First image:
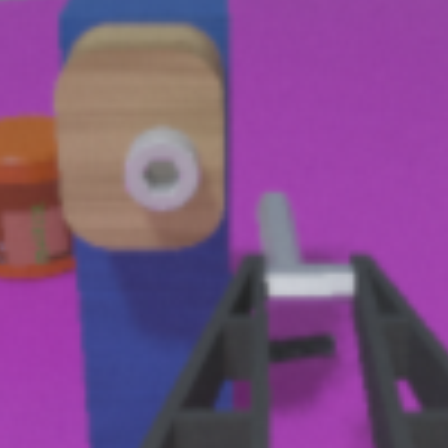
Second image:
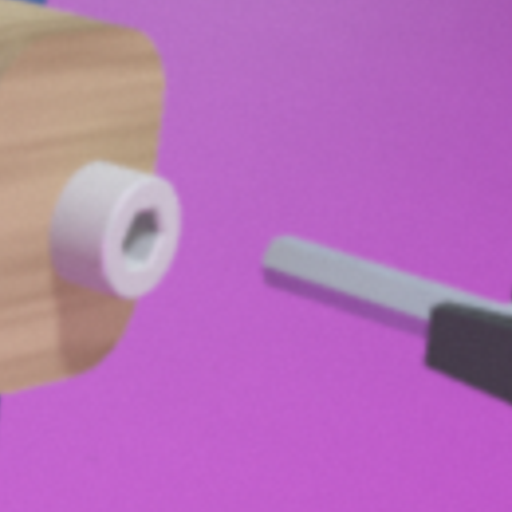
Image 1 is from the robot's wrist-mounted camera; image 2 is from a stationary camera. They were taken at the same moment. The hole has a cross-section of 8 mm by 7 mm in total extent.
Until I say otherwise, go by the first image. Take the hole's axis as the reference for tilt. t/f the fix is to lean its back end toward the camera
true
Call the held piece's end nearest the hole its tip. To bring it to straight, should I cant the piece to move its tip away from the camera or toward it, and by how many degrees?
Tip away from the camera, 2°
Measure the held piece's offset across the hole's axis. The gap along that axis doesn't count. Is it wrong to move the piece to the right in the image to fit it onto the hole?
Yes
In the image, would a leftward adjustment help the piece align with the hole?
Yes
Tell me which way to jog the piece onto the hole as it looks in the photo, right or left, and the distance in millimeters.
Left, 23.5 millimeters
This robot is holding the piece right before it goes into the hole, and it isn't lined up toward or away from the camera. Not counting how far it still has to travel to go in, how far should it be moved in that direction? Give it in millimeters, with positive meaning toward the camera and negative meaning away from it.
+3.9 mm
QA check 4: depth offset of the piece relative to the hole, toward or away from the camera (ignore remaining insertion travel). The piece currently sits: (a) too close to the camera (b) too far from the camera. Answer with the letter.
b
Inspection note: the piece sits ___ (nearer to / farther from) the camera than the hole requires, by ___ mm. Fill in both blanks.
Farther from, 3.9 mm
